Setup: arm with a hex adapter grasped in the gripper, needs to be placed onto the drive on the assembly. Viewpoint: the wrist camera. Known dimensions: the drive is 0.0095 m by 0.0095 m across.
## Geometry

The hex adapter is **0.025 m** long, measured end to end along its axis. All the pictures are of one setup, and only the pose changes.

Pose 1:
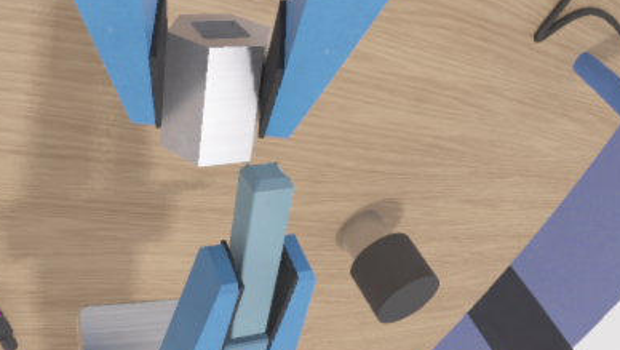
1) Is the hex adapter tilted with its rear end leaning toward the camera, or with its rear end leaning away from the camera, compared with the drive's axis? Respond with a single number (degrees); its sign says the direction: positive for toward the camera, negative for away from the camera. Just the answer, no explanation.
0
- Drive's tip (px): (267, 171)

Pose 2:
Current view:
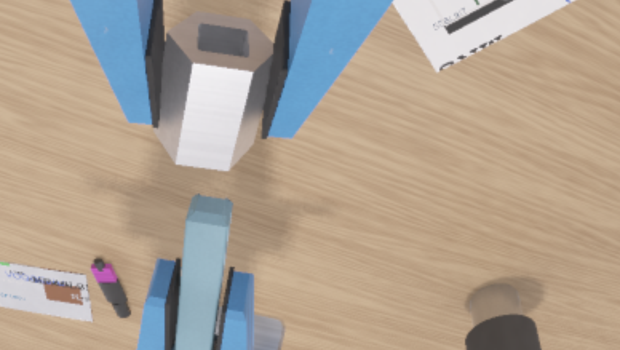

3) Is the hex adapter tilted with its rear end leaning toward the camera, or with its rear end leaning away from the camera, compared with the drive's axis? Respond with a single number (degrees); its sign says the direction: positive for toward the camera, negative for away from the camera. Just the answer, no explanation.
10
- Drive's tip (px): (210, 204)

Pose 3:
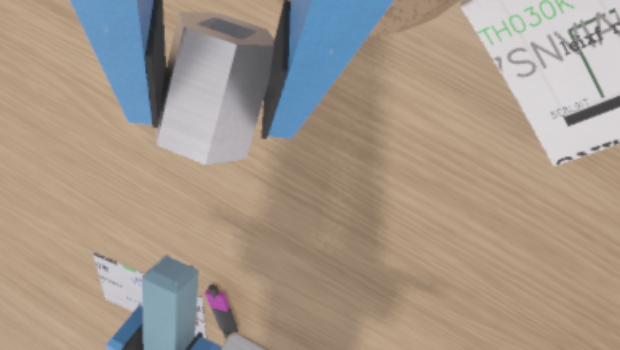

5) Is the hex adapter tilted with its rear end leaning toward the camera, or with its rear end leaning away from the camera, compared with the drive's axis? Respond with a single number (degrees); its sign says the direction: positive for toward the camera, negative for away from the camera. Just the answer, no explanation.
-6
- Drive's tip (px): (170, 268)

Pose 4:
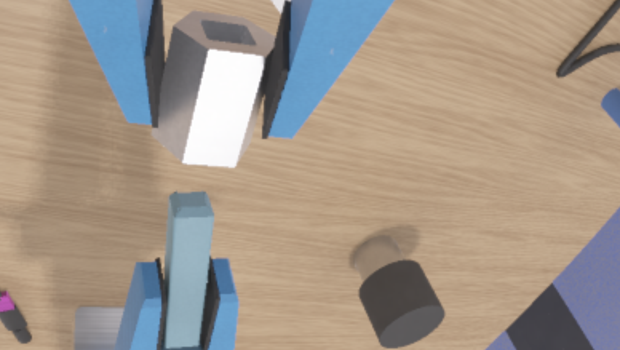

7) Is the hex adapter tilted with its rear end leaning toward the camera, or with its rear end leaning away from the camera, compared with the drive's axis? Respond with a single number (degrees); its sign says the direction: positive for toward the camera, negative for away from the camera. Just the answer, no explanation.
2
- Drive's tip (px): (191, 199)

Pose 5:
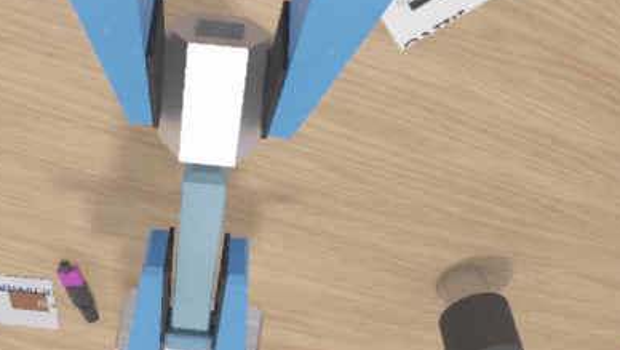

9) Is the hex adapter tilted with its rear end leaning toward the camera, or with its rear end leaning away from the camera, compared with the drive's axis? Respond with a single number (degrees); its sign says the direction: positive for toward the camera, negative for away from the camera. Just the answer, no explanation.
0
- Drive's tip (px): (206, 165)

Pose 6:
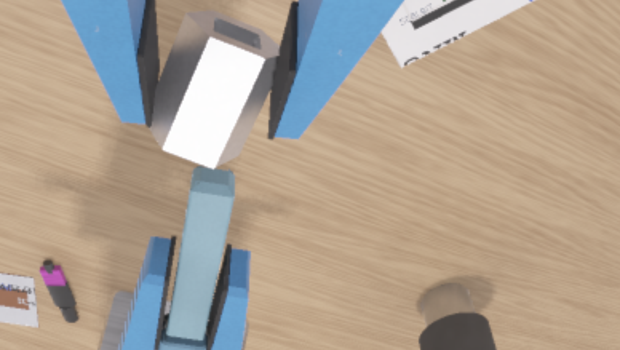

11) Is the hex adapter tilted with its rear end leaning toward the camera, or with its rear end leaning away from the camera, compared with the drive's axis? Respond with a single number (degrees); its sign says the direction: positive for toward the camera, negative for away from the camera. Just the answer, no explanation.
-2
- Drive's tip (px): (214, 175)

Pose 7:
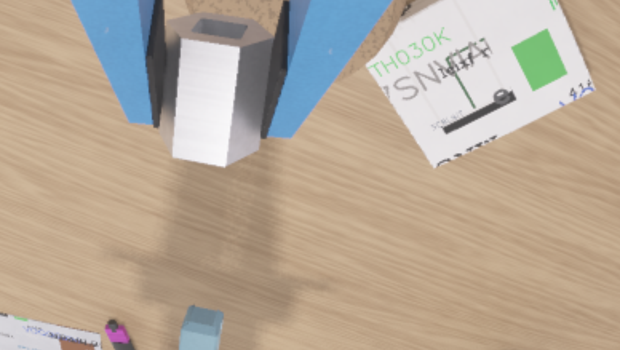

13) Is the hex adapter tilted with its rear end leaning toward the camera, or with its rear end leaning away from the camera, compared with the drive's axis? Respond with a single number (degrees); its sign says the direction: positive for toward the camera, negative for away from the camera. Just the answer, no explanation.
0
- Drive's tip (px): (203, 316)

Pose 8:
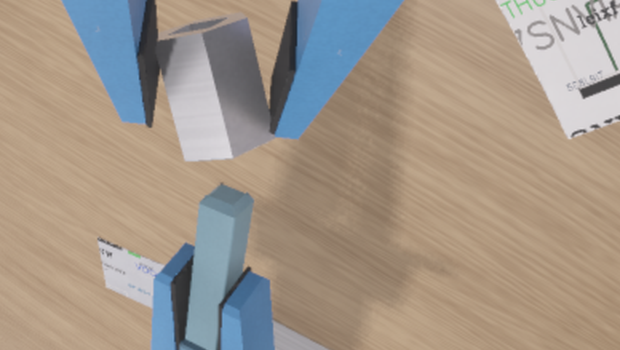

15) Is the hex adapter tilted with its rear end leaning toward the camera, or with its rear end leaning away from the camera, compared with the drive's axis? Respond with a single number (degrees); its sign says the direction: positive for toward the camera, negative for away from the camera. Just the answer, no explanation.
-10
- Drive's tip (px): (227, 194)
